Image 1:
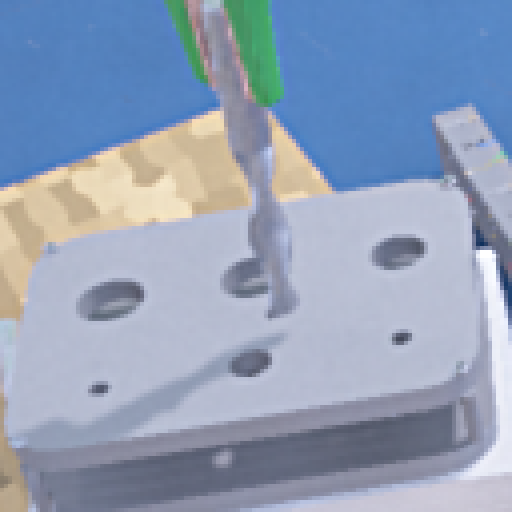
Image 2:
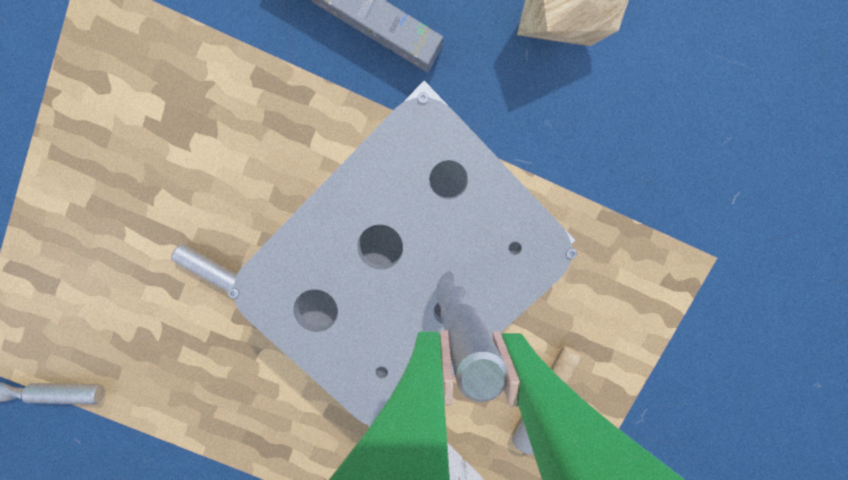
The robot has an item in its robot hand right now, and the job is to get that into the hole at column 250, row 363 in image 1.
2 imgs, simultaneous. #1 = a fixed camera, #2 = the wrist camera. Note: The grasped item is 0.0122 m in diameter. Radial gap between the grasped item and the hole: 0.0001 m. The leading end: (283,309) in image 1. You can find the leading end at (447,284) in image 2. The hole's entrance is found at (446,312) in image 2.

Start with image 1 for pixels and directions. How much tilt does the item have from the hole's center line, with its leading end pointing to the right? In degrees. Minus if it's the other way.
-4
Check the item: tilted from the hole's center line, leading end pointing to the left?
yes
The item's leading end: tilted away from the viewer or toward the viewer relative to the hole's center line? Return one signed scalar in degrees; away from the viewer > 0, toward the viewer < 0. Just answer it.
0
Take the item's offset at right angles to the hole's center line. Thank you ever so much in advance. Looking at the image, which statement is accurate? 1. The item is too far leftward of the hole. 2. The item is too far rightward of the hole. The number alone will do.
2
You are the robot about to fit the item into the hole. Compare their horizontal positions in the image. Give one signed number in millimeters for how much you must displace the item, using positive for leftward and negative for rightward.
+13.3 mm
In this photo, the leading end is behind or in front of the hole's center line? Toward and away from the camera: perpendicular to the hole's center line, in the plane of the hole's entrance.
behind
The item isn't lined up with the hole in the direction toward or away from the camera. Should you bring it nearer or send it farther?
Nearer
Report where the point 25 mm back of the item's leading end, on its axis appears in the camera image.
(269,237)
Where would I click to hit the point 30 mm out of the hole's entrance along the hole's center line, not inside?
(224,280)
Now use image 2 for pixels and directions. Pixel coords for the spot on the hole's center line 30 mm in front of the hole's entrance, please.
(449,336)
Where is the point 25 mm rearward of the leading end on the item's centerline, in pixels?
(452,298)
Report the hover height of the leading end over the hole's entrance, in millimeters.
8.9 mm
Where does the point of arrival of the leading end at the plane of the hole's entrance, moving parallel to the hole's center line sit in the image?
(447,279)
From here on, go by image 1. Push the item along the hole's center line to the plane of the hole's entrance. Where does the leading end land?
(290,333)
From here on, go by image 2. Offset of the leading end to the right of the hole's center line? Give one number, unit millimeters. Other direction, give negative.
2.1
